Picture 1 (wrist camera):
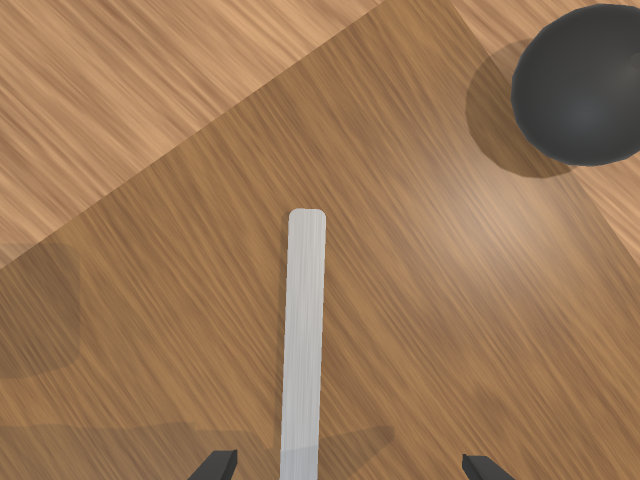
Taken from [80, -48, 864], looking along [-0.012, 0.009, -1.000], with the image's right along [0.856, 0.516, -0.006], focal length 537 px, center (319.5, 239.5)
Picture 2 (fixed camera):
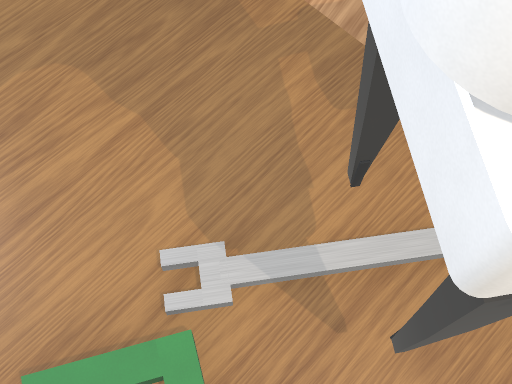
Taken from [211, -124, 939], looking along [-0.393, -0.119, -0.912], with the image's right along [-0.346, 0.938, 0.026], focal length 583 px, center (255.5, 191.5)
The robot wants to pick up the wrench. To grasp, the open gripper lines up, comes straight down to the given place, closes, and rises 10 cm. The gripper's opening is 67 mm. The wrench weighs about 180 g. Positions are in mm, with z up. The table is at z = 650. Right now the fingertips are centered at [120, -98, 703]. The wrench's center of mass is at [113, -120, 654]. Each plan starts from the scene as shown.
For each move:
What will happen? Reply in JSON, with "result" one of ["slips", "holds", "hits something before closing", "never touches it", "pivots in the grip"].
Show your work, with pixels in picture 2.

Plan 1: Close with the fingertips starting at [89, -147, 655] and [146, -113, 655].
Open fingertips: [282, 201] and [309, 326]
Their height above the table: 5 mm
Way in: clear.
The fingers overlap it by 3 mm from their tips.
Width at the pads: 13 mm
Once gripped, the pads press on it head-on.
Weight: about 180 g
Center of mass: [315, 260], 10 mm horizontally from the middle of where it's gripped
The pads can hold that.
Answer: {"result": "holds"}

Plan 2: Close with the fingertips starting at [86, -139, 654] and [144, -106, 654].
Open fingertips: [297, 202] and [324, 326]
Their height above the table: 4 mm
Way in: clear.
The fingers overlap it by 4 mm from their tips.
Width at the pads: 13 mm
Once gripped, the pads press on it head-on.
Weight: about 180 g
Center of mass: [315, 260], 3 mm horizontally from the middle of where it's gripped
The pads can hold that.
Answer: {"result": "holds"}
